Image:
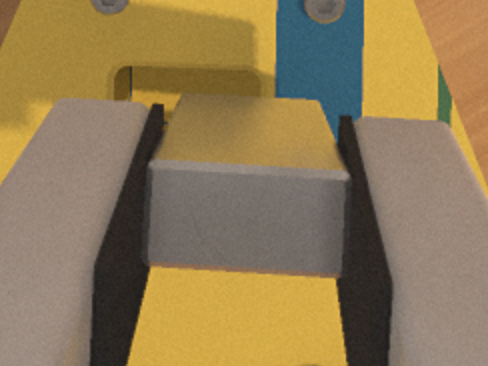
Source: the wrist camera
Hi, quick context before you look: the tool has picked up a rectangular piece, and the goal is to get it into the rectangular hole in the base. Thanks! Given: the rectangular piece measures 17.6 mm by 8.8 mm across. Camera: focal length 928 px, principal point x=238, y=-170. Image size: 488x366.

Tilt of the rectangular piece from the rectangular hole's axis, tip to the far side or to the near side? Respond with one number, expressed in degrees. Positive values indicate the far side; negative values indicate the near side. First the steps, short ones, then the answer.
If it were straight, the rectangular piece would be seen about 18° from end-on
It's seen about 11° from end-on
Its tail end leans 18 - 11 = 7° to the near side, so its tip points to the far side
Answer: 7

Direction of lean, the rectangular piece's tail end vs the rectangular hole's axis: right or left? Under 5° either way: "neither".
neither

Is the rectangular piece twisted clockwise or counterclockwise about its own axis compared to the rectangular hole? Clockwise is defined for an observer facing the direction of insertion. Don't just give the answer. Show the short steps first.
Across its tip, its midline runs from x=182, y=127 to x=314, y=135
Matched to the rectangular hole, that would run from x=182, y=129 to x=314, y=133
So it's rolled about 2° clockwise
Answer: Clockwise
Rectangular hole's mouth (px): x=185, y=111
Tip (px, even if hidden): x=248, y=131
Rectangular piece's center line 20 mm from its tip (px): x=247, y=170
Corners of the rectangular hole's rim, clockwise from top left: x=113, y=66, x=261, y=72, x=259, y=156, x=111, y=149
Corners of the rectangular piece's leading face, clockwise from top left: x=184, y=96, x=315, y=104, x=312, y=167, x=180, y=159
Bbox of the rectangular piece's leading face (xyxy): [180, 96, 315, 167]
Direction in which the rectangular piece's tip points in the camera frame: [0.02, 0.12, 0.99]
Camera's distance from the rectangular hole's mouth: 12.9 cm
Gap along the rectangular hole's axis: 7.4 mm
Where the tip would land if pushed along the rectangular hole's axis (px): x=252, y=114
